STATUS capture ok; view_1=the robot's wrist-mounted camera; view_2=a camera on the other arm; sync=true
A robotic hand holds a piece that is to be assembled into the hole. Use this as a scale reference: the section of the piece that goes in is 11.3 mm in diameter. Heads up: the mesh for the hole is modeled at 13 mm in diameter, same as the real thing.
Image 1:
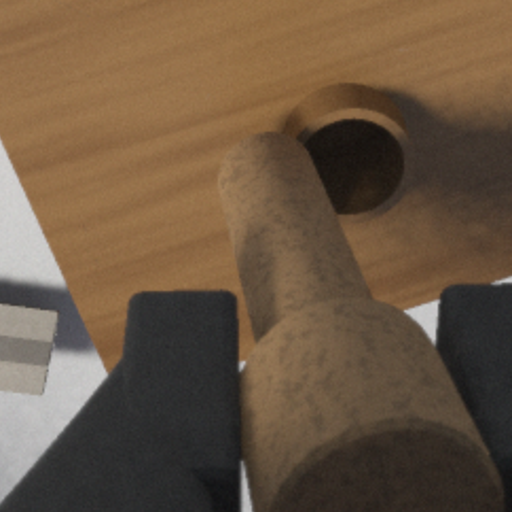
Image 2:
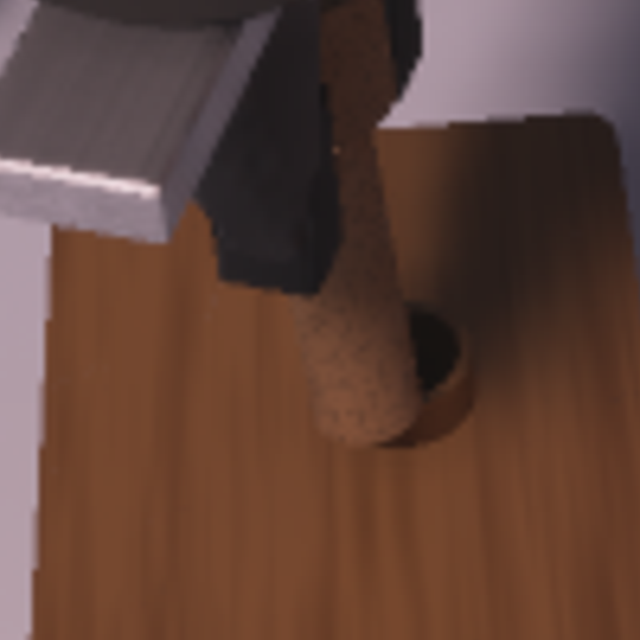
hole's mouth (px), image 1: (350, 167)
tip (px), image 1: (266, 177)
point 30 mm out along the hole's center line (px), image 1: (387, 338)
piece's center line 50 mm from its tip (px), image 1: (372, 490)
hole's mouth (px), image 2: (399, 352)
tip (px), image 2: (368, 407)
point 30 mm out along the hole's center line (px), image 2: (375, 150)
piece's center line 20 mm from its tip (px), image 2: (338, 258)
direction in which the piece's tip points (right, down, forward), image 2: [0.09, 0.76, 0.65]
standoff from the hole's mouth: 2.4 mm
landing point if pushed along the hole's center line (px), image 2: (370, 422)
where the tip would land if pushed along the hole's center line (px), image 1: (265, 166)
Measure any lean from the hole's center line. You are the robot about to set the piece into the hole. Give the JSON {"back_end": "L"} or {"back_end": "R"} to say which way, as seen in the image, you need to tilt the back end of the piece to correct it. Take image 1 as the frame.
{"back_end": "L"}
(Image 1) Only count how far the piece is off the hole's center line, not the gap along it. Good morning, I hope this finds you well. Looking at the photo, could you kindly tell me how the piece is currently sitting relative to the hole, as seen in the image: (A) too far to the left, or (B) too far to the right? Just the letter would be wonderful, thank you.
A
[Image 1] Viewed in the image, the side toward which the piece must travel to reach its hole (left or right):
Right
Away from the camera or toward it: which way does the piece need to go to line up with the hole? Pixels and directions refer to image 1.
away
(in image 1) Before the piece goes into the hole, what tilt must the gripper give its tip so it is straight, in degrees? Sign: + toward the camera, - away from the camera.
+4°
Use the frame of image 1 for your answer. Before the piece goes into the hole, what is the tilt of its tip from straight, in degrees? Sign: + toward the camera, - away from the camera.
-4°
